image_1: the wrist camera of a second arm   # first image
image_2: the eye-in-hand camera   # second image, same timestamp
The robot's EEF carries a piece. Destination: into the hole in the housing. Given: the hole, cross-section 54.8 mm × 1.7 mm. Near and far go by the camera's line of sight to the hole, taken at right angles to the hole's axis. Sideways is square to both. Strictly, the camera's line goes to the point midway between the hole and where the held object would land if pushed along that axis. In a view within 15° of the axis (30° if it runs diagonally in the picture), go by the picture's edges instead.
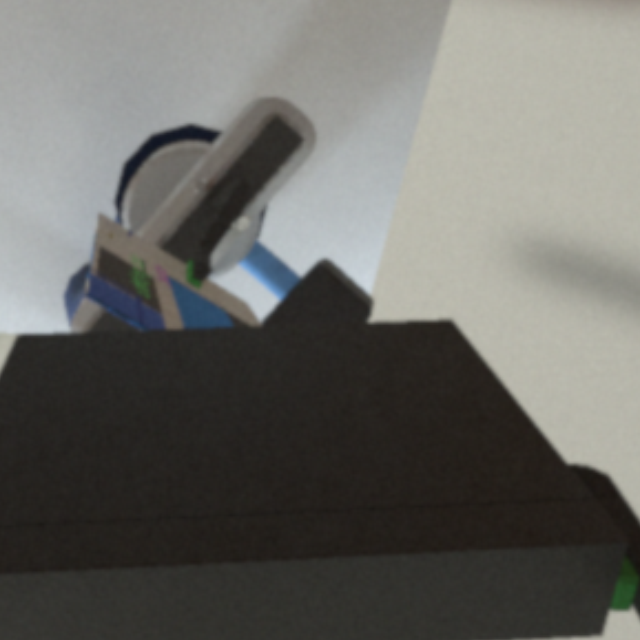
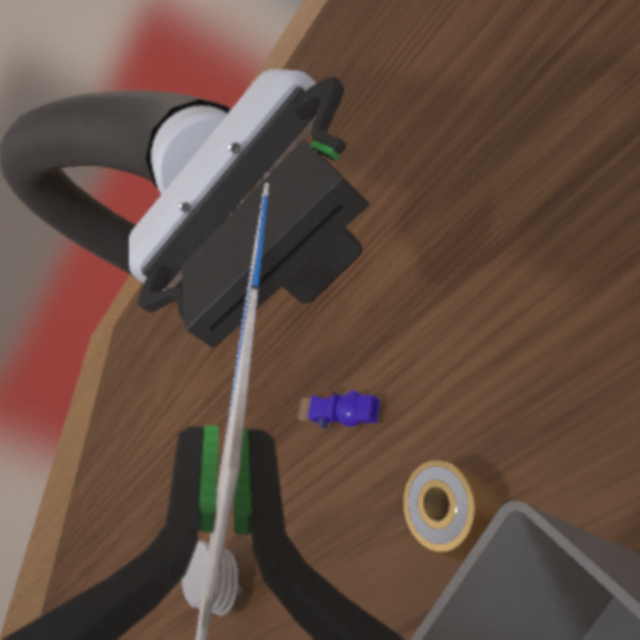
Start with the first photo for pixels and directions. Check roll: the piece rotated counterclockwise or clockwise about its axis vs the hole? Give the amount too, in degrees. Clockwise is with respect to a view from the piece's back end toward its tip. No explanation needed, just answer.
Counterclockwise, 36°

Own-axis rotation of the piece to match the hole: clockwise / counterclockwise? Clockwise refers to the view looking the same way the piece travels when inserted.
Clockwise

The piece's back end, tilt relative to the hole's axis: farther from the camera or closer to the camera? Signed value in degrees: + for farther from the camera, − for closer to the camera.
11

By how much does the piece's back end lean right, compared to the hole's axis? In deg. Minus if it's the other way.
-7

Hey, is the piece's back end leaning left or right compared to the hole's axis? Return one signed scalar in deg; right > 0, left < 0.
-7

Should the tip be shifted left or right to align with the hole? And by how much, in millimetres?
Right, 2.9 mm

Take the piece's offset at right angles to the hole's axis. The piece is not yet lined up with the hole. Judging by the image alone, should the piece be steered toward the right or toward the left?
Toward the right

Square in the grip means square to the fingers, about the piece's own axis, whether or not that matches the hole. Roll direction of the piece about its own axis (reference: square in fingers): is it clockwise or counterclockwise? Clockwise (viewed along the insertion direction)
Clockwise

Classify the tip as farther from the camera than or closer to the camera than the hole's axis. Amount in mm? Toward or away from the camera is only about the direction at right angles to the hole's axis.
Farther, 8.1 mm

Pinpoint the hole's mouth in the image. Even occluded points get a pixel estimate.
(237, 360)

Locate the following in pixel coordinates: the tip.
(221, 373)

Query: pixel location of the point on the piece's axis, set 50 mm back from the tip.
(187, 292)

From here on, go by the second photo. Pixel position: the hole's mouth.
(272, 271)

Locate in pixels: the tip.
(251, 276)

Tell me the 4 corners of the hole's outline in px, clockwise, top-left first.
(210, 327), (337, 205), (341, 209), (214, 329)

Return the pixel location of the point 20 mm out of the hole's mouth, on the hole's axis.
(287, 311)

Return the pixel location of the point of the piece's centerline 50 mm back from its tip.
(234, 407)

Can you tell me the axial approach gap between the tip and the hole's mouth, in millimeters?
8.7 mm

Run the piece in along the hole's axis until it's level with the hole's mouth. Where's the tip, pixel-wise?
(246, 260)

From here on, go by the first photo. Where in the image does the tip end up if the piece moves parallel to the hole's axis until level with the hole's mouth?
(224, 405)
